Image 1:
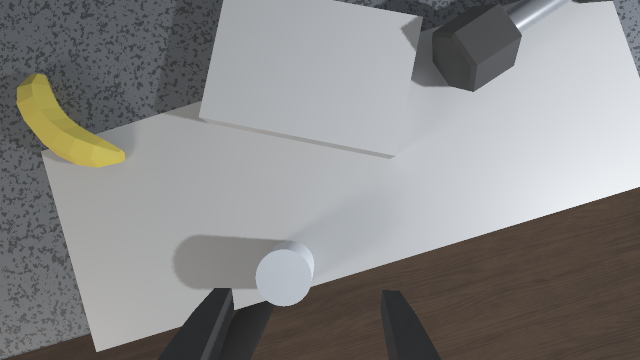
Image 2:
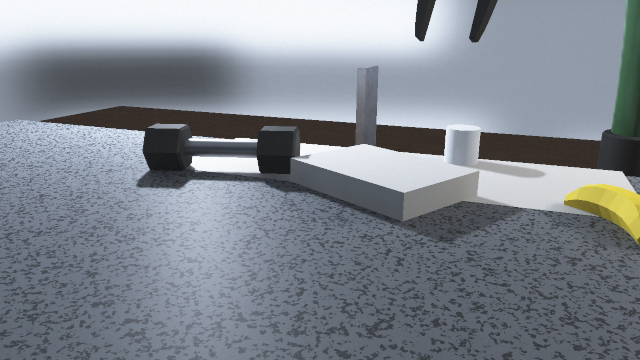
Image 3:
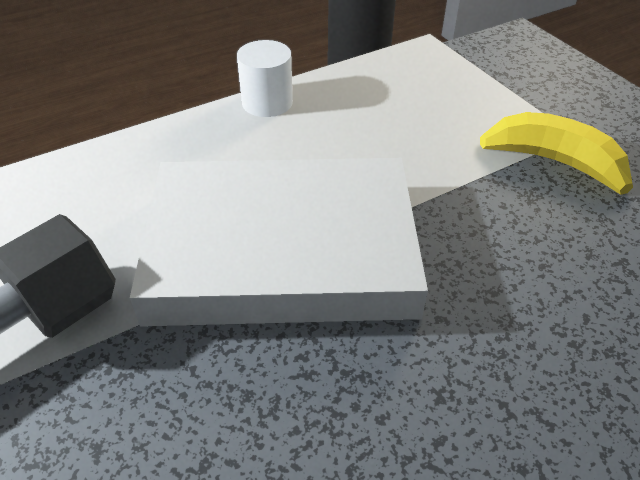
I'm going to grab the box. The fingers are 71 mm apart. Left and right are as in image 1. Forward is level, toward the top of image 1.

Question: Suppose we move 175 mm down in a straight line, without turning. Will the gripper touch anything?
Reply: Yes
